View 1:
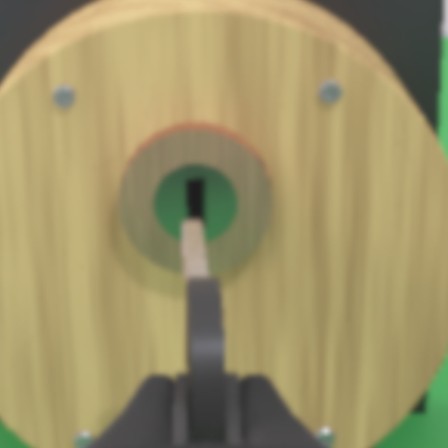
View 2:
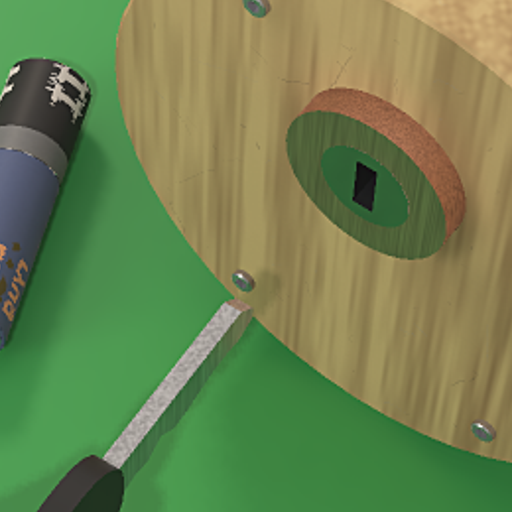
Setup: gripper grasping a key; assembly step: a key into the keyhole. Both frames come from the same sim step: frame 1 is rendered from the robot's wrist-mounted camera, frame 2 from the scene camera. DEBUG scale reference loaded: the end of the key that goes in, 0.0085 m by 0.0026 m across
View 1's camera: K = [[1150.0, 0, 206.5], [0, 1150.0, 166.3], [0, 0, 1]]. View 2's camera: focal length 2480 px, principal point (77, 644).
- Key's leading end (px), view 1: (191, 241)
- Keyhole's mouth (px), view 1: (195, 204)
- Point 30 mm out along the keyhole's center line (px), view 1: (193, 273)
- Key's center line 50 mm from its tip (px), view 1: (208, 414)
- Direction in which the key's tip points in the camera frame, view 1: [-0.05, -0.30, 0.95]
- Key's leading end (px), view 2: (244, 308)
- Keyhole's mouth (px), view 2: (365, 186)
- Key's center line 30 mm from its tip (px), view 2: (114, 475)
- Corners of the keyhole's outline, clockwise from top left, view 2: (357, 160), (377, 172), (372, 212), (352, 200)
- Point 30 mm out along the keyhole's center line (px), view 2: (234, 338)
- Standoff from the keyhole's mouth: 27.6 mm
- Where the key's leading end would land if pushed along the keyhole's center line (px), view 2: (365, 168)
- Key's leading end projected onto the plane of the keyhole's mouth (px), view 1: (193, 181)
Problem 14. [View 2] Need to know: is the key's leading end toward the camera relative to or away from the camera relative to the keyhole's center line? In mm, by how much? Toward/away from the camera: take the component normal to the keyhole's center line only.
Toward, 3.7 mm
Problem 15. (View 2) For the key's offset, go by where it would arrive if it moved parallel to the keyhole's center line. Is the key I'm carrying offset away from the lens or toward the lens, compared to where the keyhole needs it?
It's offset toward the lens.
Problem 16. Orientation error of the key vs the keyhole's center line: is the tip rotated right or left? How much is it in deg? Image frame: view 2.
Left, 3°
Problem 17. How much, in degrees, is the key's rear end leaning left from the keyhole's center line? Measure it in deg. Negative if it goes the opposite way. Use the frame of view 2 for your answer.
-3
